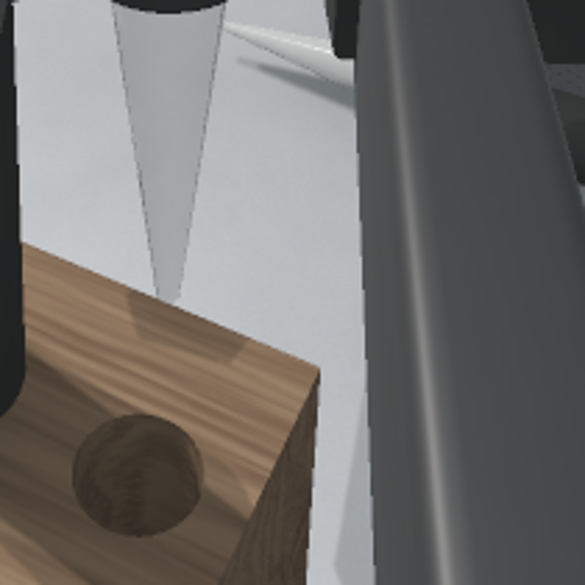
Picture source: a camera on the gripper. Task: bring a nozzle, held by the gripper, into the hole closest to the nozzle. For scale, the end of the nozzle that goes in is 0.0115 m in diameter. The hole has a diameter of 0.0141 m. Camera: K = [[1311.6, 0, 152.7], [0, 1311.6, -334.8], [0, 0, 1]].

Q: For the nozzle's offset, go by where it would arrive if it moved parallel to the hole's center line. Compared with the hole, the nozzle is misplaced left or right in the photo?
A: Right

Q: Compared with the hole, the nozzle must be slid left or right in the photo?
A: Left

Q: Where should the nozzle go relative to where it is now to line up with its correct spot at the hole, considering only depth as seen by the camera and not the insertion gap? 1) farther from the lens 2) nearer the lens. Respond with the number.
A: 2

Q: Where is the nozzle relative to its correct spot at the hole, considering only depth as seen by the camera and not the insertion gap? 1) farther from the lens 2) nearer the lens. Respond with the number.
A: 1
